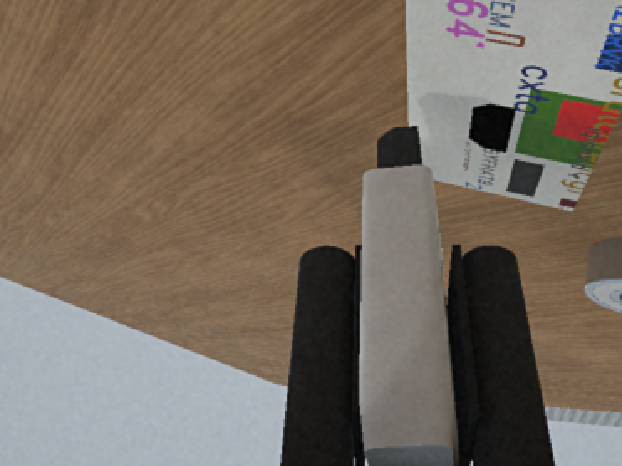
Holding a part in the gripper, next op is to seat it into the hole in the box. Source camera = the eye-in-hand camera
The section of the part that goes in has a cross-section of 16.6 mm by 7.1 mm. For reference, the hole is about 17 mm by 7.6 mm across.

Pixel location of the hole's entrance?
[490, 127]
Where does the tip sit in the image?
[401, 161]
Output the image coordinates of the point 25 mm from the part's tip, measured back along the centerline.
[406, 284]
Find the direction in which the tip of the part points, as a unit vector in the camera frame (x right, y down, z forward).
[0.02, -0.66, 0.75]
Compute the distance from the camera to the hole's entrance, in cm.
13.4 cm
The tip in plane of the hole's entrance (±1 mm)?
No
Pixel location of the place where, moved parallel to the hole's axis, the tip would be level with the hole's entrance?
[420, 94]
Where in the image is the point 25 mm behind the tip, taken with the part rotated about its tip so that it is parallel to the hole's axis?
[362, 301]
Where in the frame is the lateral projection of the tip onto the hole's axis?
[476, 194]
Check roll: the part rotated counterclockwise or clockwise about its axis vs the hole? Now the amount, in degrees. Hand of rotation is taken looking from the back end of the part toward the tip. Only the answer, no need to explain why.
7° counterclockwise
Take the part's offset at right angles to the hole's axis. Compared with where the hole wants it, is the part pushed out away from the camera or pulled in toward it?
Pulled in
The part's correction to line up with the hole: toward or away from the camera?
Away
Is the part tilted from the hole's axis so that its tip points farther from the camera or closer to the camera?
Farther
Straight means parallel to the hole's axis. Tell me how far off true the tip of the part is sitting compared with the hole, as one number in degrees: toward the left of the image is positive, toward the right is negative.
14°
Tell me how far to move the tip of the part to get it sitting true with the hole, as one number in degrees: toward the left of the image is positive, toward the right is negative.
-14°
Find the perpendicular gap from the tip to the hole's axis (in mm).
15.0
